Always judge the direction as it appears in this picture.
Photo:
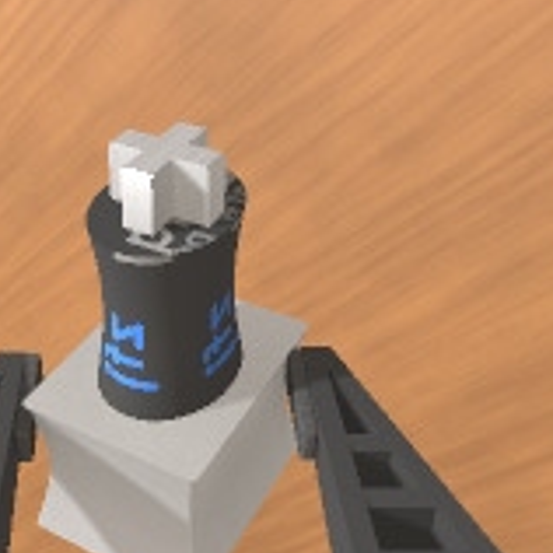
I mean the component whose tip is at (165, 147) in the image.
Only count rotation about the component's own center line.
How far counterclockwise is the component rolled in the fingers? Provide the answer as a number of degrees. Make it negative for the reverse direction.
-31

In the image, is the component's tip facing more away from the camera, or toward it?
toward

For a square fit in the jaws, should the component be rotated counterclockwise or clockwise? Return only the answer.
counterclockwise
